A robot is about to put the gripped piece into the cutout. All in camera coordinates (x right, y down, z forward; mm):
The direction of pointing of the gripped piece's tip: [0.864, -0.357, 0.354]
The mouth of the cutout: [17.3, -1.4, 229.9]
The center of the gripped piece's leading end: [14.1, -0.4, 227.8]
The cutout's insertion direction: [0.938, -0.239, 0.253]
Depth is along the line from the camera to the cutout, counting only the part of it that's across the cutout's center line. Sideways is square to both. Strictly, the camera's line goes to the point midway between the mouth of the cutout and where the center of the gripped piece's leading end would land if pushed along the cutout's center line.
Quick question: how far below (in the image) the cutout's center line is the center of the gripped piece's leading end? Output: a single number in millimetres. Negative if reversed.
0
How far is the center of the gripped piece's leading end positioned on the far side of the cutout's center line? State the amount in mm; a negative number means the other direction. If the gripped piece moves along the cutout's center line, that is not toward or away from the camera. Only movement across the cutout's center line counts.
-1
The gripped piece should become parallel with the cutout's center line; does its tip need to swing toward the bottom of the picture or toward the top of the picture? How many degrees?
Down, 8°
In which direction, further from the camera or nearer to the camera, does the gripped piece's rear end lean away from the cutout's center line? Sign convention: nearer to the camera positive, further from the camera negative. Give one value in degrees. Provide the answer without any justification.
6
